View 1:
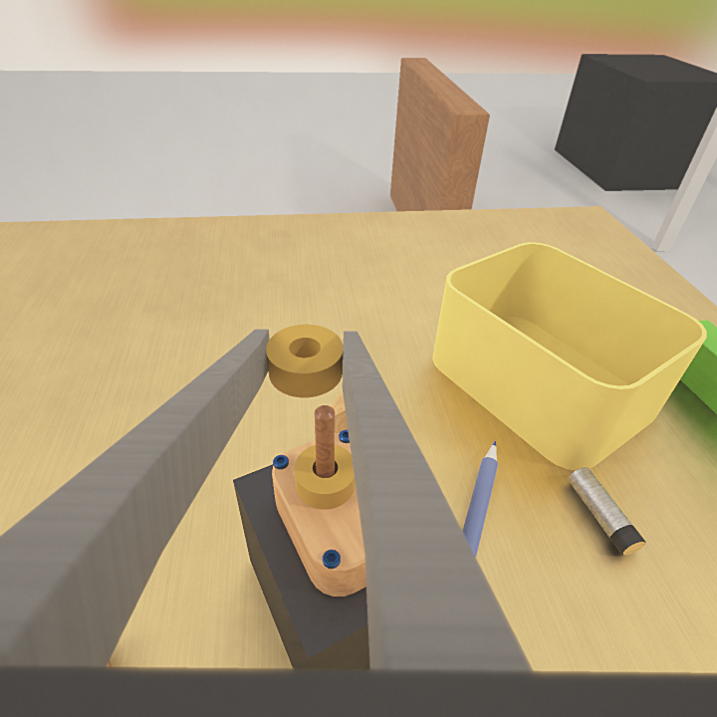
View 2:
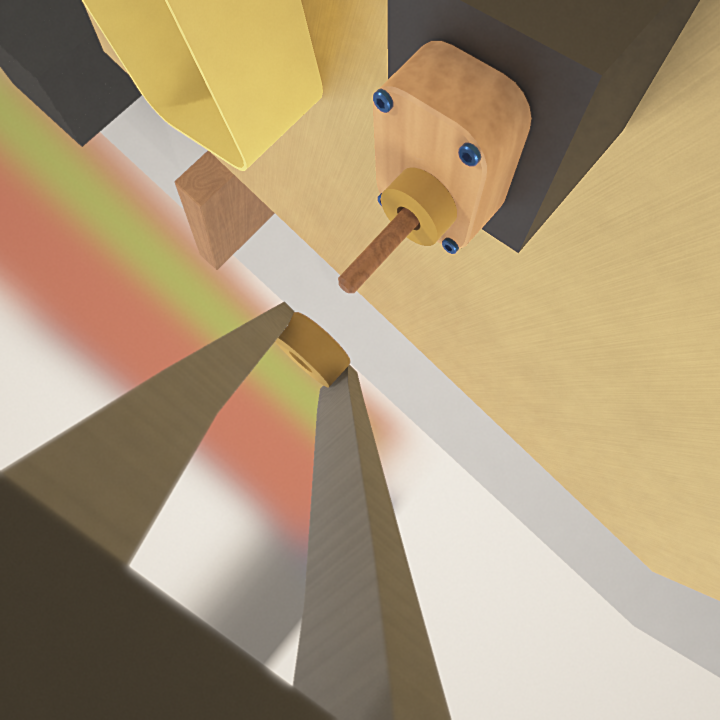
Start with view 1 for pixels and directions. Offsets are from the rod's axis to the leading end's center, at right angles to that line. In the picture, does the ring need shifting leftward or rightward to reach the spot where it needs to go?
It needs shifting rightward.
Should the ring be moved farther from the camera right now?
No
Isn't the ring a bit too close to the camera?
No
